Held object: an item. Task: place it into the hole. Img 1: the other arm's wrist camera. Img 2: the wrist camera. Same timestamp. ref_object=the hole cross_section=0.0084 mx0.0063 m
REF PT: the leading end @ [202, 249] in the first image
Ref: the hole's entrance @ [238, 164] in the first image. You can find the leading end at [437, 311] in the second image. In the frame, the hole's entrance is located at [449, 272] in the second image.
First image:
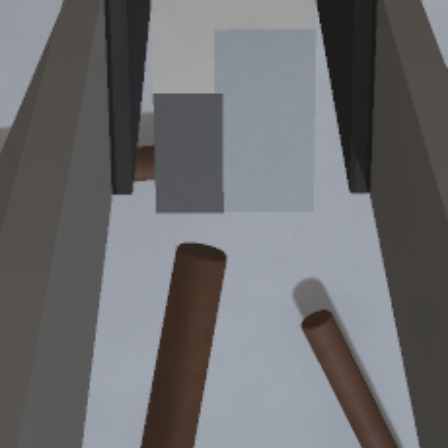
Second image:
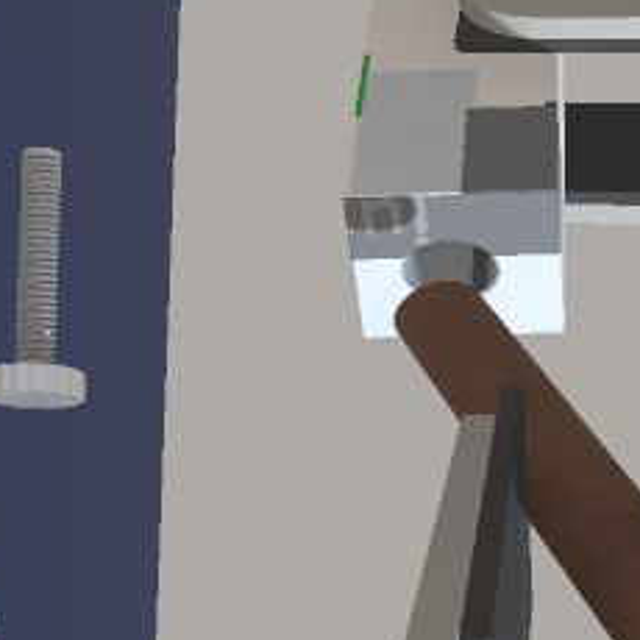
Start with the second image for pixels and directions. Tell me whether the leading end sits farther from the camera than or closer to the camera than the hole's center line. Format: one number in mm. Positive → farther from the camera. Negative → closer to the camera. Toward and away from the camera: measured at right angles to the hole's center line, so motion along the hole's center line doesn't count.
-4

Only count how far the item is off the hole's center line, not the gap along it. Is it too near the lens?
Yes

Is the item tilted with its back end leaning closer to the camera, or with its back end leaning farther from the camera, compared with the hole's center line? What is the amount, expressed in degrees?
15° closer

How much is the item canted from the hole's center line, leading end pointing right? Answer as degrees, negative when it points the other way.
-20

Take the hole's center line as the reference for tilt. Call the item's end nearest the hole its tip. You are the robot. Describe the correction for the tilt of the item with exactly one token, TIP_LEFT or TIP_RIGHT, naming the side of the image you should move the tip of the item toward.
TIP_RIGHT

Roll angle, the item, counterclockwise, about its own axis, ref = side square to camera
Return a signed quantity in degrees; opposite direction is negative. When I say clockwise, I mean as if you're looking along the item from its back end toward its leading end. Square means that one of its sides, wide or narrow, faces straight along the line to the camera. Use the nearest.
-27
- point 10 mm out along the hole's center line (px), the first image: [238, 248]
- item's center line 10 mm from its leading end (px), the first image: [185, 344]
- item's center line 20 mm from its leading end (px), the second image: [522, 424]
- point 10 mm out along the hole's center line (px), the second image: [443, 346]
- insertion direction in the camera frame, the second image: [0.00, -0.68, 0.74]
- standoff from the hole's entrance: 10 mm
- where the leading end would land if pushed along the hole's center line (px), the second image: [443, 236]
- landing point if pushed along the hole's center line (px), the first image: [201, 164]

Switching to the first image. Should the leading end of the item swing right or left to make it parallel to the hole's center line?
left
